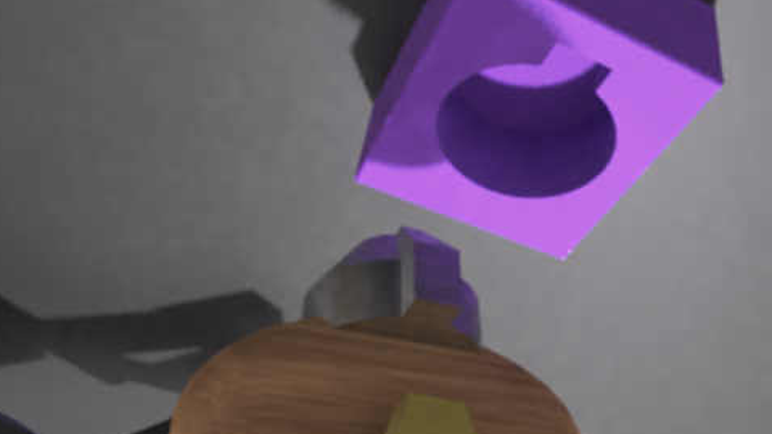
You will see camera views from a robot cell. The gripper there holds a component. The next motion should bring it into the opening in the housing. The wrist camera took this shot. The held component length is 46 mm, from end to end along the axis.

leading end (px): (392, 259)
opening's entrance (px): (526, 137)
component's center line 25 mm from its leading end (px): (392, 403)
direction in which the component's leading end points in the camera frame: [-0.13, -0.80, 0.58]
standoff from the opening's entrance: 16.2 mm
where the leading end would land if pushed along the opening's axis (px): (407, 183)
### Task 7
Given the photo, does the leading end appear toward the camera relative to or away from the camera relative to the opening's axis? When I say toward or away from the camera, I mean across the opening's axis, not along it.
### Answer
away
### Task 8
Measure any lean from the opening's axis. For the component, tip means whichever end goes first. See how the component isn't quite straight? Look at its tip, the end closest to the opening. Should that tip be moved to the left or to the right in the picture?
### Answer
Right
